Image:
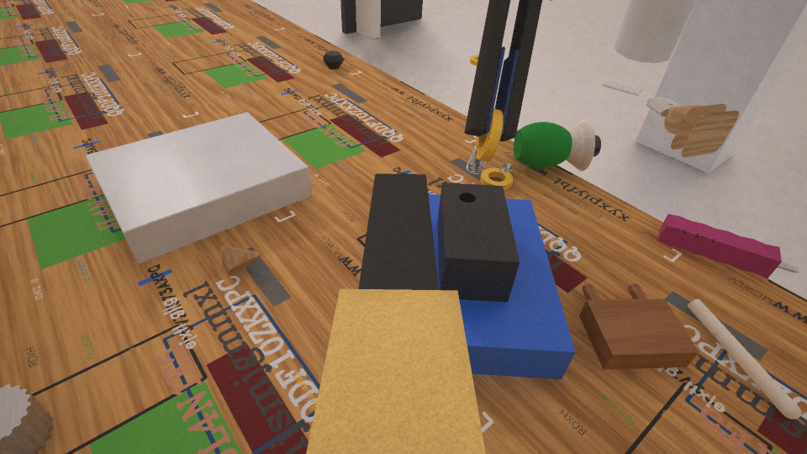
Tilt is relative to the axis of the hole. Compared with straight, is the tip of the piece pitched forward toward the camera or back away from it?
The tip is pitched back away from the camera.
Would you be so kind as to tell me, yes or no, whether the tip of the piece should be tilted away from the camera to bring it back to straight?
No
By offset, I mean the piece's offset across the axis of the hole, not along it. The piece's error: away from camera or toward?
Toward the camera.
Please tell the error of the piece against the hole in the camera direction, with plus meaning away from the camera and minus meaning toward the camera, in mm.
-4.0 mm
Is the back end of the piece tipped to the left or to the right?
right
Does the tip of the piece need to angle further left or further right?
Further right
